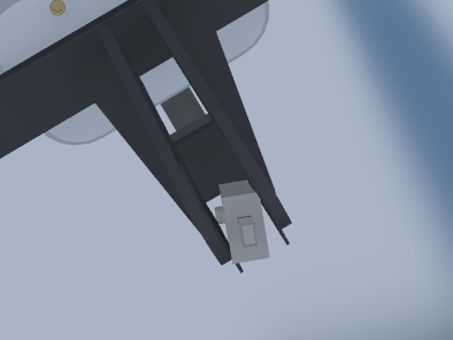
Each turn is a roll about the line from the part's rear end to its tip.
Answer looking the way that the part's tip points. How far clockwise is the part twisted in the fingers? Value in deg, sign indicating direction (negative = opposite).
-21
